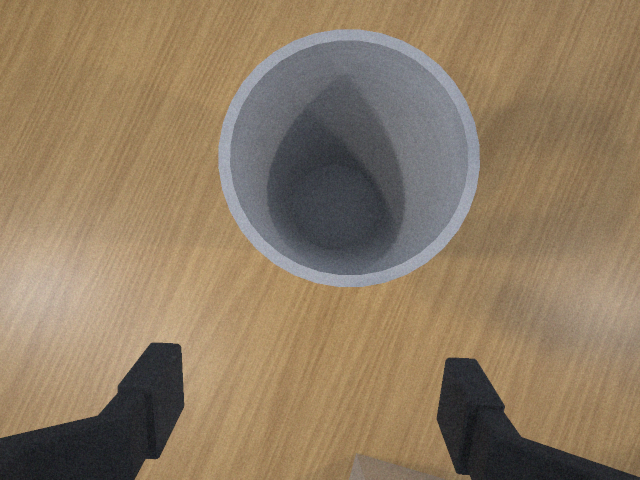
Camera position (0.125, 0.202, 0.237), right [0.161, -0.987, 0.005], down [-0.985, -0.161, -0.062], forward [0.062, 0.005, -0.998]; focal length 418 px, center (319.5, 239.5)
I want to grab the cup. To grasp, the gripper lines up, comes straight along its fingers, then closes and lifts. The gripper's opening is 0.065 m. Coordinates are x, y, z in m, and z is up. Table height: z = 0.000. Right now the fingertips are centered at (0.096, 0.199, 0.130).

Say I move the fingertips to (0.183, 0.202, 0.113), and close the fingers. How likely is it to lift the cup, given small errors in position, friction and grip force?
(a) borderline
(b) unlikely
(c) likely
b

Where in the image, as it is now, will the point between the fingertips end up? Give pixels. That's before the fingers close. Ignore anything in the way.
(351, 77)

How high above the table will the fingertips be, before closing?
0.113 m
